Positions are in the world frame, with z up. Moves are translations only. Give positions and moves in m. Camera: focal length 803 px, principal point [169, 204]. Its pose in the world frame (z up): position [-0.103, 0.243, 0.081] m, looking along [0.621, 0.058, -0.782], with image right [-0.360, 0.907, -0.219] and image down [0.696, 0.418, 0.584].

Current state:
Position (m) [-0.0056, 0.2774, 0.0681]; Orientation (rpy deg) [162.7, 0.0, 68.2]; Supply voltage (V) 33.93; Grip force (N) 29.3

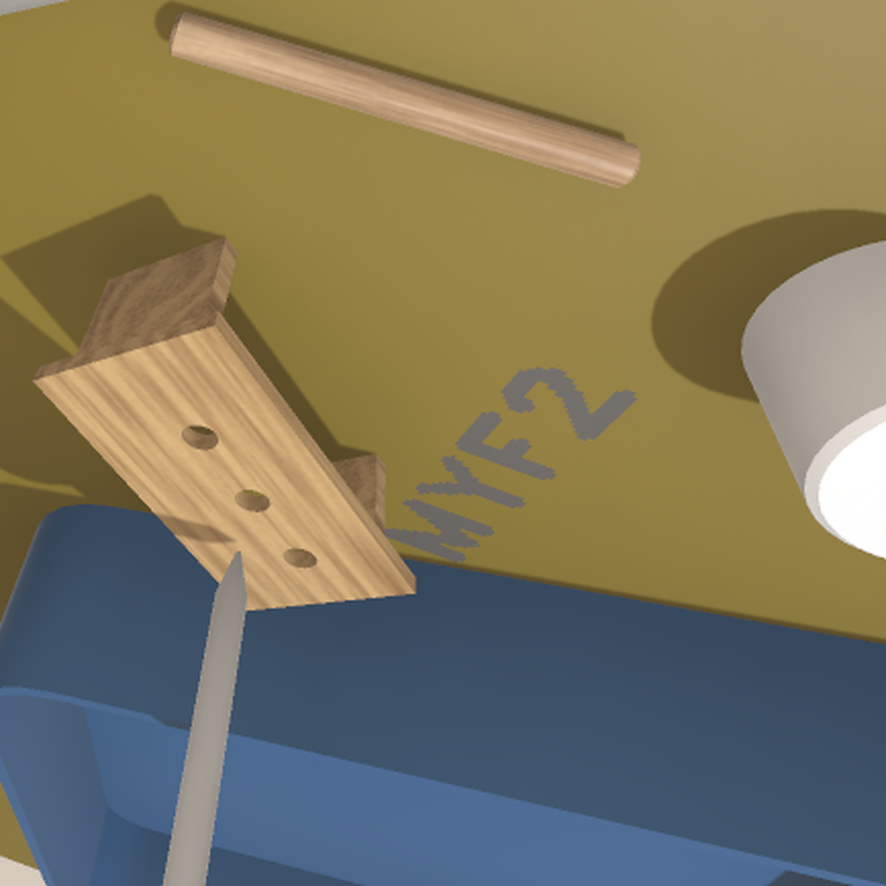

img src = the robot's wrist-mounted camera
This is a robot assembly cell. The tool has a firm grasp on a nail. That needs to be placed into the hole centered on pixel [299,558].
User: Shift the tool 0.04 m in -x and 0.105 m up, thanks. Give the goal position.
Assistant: [-0.0456, 0.2774, 0.1731]
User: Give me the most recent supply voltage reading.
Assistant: 33.93 V
